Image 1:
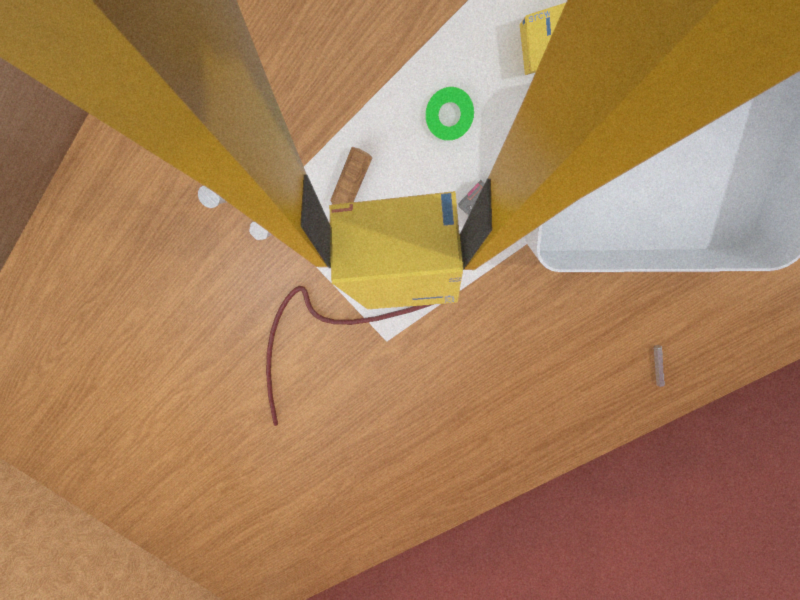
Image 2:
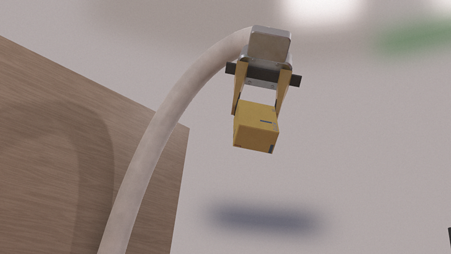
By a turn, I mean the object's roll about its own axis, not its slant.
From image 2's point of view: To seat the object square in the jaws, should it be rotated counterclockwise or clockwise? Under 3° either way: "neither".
Counterclockwise
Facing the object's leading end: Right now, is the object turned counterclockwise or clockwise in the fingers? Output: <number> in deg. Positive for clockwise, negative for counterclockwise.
4
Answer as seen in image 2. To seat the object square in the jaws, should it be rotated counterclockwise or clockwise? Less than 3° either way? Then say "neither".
Counterclockwise
